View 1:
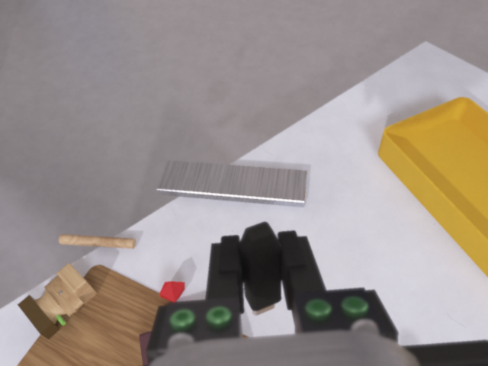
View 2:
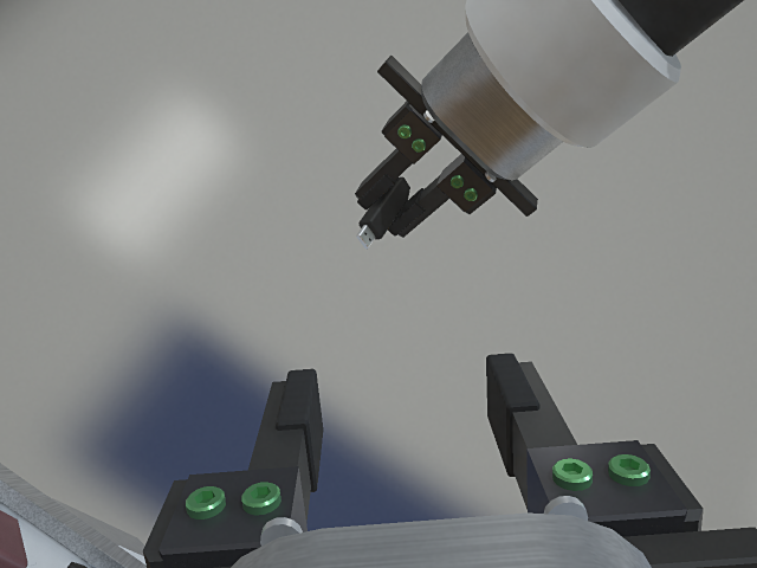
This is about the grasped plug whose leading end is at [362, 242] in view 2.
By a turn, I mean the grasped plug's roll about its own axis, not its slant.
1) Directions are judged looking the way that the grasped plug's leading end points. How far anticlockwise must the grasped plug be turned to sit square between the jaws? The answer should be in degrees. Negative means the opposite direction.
-20
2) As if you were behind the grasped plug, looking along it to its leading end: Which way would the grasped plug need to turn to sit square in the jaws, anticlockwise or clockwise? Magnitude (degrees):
Clockwise, 20 degrees
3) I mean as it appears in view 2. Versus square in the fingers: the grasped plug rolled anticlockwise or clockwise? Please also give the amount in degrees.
Clockwise, 20 degrees
